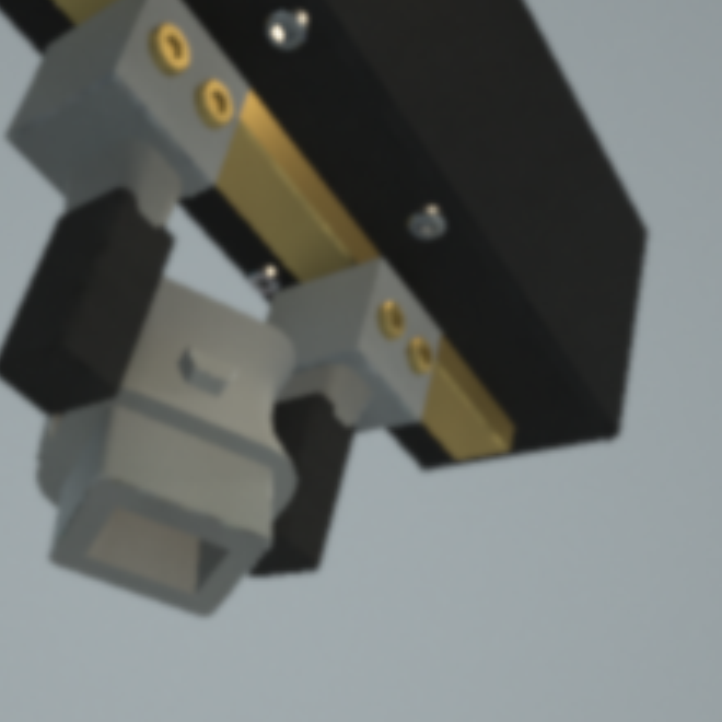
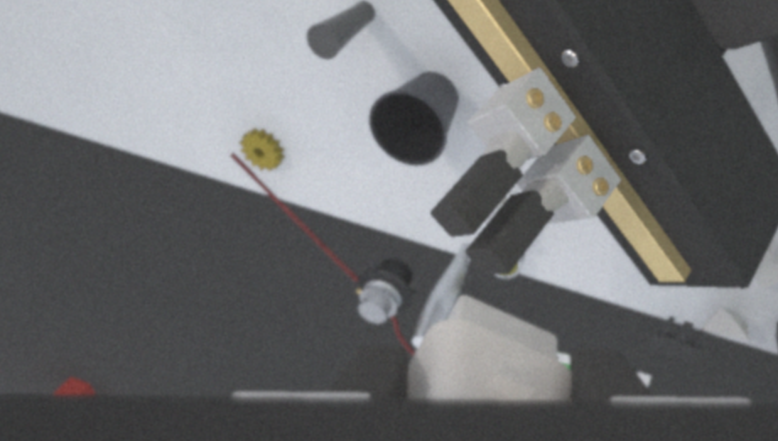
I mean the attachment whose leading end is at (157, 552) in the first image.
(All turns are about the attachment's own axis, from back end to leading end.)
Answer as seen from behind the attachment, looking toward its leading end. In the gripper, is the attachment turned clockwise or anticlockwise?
Clockwise

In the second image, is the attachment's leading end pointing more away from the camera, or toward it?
Away

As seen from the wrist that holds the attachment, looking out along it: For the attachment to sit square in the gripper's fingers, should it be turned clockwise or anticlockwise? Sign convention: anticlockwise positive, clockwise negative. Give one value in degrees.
25
